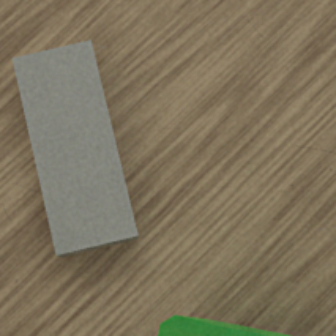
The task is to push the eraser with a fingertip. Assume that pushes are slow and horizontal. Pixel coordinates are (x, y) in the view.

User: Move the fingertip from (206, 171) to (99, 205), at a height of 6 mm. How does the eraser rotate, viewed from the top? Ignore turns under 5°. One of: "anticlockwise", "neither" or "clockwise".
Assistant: clockwise
